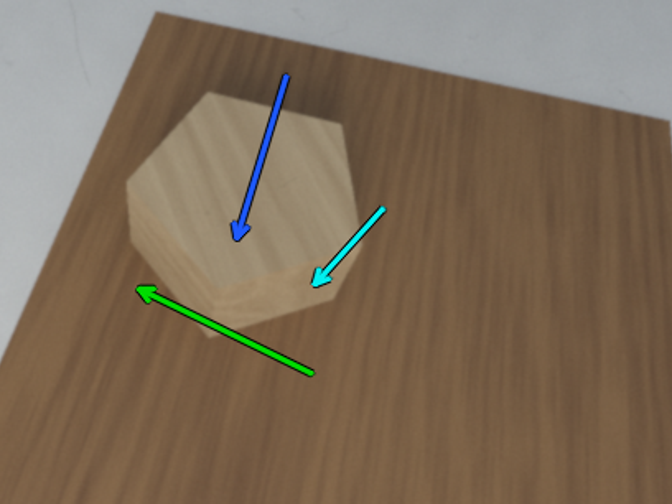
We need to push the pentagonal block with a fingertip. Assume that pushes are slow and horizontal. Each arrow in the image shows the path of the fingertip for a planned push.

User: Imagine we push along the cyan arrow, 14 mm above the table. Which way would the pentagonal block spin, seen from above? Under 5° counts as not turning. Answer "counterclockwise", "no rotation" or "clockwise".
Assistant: clockwise
